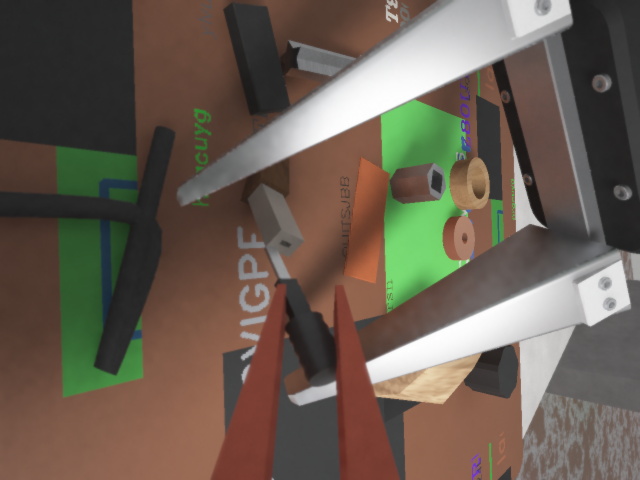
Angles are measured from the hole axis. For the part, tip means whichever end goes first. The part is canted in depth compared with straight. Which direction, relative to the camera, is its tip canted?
Toward the camera

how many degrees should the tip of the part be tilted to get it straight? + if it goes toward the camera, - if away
-5°

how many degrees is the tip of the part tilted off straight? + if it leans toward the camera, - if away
+5°

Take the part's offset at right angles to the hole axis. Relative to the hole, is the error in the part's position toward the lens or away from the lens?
Toward the lens

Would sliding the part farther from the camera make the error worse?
No

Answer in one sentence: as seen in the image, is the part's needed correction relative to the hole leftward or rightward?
Its needed correction is rightward.

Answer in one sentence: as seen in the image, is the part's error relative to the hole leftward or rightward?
Its error is leftward.

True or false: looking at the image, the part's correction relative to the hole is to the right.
True

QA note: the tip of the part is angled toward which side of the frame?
Left

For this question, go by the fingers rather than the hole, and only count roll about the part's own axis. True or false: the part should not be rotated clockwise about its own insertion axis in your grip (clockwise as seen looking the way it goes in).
True

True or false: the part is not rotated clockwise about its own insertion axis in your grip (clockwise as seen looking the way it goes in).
False

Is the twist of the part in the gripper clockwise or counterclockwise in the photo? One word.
clockwise
